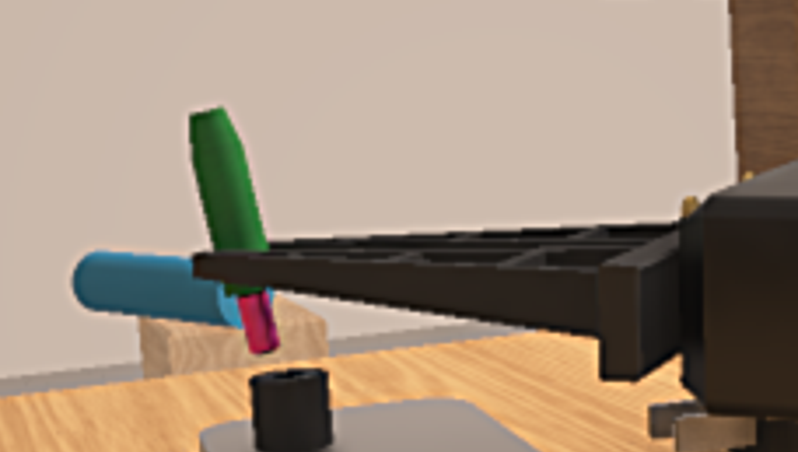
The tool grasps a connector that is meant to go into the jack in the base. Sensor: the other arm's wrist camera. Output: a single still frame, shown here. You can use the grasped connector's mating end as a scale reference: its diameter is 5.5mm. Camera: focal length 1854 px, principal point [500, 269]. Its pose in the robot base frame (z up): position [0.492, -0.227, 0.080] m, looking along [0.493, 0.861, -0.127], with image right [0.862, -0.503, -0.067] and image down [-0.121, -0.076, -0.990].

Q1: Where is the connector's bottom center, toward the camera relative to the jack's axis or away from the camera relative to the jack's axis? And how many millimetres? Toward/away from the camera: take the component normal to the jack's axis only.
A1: Hard to tell from this view: somewhere between 2.0 mm toward and 12.0 mm away. I'd look again from closer, or from another side.
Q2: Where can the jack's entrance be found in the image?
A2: [288, 375]
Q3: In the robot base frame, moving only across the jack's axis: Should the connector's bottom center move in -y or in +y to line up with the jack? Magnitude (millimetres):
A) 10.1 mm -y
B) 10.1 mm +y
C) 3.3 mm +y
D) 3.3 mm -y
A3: D
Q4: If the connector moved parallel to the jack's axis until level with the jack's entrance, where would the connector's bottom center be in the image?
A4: [268, 375]
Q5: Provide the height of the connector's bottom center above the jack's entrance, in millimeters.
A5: 3.8 mm
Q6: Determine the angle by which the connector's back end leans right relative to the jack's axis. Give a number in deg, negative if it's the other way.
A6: -8.9
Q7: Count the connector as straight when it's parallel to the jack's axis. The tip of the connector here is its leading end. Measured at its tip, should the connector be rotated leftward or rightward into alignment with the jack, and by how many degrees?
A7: Leftward, 8.9°
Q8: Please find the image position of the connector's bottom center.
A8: [266, 352]
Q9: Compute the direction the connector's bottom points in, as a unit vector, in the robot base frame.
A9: [0.14, -0.07, -0.99]
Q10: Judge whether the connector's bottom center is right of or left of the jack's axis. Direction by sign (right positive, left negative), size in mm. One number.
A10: -3.4
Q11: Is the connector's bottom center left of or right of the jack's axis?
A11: Left
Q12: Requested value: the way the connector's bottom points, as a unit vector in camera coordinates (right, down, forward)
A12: [0.22, 0.97, 0.13]
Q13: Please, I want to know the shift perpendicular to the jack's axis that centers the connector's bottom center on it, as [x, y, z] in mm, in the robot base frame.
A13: [2.4, -3.3, 0.0]
